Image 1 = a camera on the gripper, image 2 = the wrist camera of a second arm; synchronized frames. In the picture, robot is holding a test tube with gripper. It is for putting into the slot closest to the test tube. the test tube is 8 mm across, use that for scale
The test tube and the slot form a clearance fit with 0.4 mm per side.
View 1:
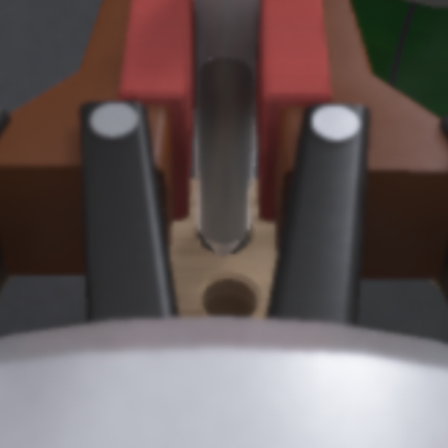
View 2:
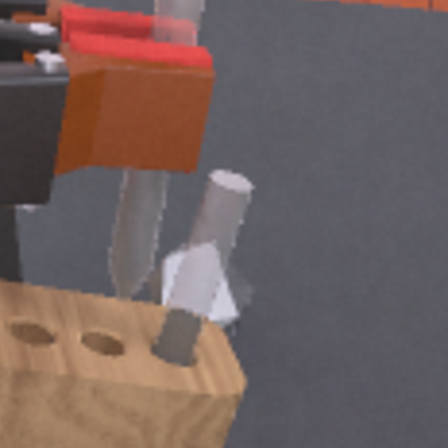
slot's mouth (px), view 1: (229, 297)
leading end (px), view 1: (223, 251)
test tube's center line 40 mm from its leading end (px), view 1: (225, 58)
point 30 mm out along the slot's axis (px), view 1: (242, 152)
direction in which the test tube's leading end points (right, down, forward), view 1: [-0.01, 0.76, 0.65]
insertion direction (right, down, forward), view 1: [-0.06, 0.83, 0.56]
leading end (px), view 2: (123, 301)
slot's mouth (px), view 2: (103, 341)
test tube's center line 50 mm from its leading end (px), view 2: (171, 45)
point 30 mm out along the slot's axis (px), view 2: (149, 199)
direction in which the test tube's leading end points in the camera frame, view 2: [-0.22, 0.87, 0.43]
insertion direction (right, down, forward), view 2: [-0.33, 0.84, 0.43]
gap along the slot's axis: 8.2 mm
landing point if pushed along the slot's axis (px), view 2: (111, 338)
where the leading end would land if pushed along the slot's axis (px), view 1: (220, 288)
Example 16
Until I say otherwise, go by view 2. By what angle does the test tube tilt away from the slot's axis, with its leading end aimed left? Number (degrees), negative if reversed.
-6.9
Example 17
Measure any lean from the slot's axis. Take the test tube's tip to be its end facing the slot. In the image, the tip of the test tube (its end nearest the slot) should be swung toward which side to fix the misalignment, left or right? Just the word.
left
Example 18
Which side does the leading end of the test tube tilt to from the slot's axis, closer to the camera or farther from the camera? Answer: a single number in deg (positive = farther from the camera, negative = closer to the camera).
-0.8
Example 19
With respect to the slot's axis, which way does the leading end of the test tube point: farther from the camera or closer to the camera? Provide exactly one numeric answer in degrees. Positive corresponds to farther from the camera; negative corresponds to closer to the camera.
-0.8
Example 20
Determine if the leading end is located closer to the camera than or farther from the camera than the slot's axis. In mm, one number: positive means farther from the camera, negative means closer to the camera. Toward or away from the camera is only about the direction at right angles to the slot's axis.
1.9
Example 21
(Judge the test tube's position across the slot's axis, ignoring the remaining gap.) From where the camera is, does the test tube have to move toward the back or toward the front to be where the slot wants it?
front
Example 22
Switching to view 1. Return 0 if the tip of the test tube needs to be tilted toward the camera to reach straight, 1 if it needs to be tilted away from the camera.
0
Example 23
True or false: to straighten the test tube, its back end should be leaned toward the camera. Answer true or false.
false
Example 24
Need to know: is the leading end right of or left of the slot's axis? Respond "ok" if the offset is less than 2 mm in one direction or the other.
ok
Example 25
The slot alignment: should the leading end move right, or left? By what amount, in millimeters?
right, 1.6 mm
